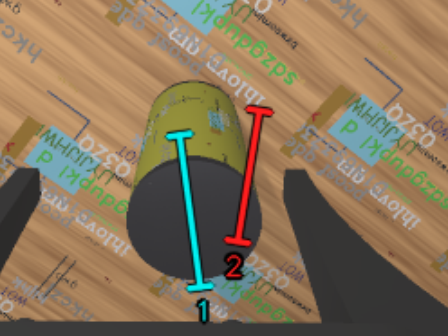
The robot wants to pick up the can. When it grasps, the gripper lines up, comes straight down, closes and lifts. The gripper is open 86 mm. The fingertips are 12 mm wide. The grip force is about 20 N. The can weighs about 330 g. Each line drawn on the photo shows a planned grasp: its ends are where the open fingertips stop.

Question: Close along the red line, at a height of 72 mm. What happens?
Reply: It slips out as the fingers close.
